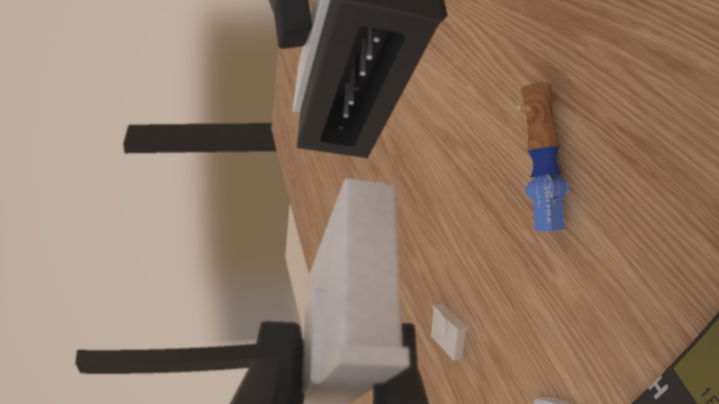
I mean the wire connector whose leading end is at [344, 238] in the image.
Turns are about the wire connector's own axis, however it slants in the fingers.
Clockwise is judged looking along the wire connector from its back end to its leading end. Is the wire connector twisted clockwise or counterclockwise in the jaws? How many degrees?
16° clockwise

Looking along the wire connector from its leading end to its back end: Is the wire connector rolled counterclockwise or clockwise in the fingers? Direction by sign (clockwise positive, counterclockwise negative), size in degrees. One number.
-16

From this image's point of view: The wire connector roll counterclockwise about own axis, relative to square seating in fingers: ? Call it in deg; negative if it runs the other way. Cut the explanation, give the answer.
-16

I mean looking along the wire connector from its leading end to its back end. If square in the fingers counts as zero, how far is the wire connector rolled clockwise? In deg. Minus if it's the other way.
-16
